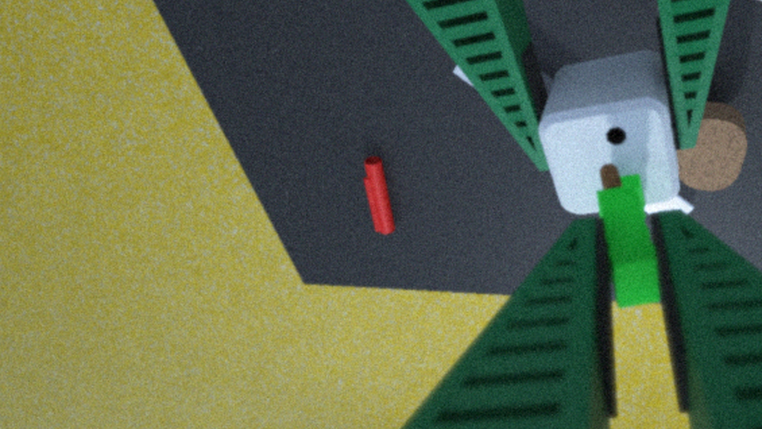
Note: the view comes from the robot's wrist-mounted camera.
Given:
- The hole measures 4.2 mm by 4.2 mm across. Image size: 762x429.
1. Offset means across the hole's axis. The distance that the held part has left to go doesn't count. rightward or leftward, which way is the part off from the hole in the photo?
leftward
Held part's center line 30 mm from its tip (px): (632, 266)
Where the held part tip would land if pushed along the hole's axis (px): (612, 131)
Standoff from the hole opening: 16.6 mm
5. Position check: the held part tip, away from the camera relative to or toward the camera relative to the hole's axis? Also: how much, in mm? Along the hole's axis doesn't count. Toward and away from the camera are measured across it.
Toward, 1.2 mm
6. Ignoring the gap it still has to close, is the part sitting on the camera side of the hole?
Yes
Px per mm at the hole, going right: 4.5
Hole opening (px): (616, 136)
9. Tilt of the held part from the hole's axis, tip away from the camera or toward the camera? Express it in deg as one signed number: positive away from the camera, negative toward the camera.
+4
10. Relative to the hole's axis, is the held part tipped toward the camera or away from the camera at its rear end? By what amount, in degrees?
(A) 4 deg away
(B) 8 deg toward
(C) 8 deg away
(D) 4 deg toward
D
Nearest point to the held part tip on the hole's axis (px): (612, 176)
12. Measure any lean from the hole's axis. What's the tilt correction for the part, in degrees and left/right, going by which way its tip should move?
10° right
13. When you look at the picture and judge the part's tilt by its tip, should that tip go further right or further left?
The tip should go further right.
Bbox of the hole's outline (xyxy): [606, 127, 625, 144]
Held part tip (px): (608, 171)
